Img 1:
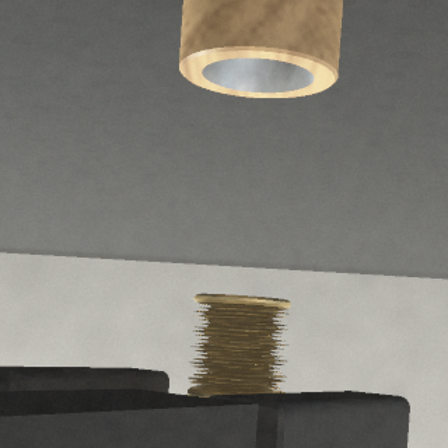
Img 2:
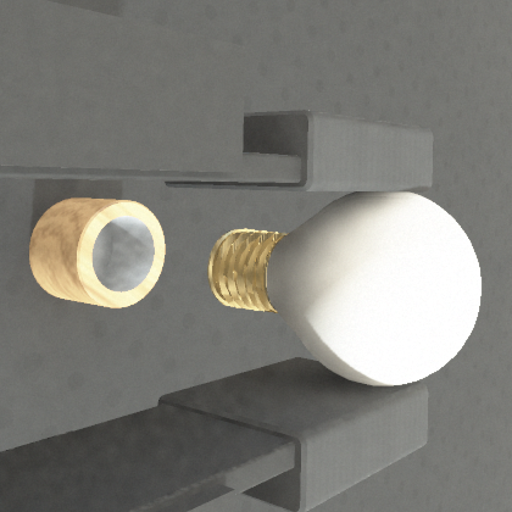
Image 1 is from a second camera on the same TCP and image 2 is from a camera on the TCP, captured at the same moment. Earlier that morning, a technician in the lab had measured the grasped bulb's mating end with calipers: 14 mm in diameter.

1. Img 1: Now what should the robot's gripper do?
It's lined up and straight, so slide it straight in.
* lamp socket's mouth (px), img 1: (257, 76)
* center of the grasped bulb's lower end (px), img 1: (242, 297)
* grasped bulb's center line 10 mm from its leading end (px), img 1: (237, 369)
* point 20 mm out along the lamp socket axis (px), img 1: (248, 222)
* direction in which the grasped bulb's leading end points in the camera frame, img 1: [0.07, -1.00, -0.02]
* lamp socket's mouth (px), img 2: (124, 253)
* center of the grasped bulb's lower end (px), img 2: (233, 266)
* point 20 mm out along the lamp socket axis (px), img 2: (193, 261)
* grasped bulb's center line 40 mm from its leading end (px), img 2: (430, 290)
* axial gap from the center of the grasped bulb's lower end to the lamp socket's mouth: 30.3 mm
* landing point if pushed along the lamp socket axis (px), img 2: (124, 254)
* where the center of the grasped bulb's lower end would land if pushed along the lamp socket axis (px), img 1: (257, 76)
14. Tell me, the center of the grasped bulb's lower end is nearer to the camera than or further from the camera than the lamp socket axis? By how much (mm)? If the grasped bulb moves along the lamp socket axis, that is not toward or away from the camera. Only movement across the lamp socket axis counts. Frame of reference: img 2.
further, 0.1 mm
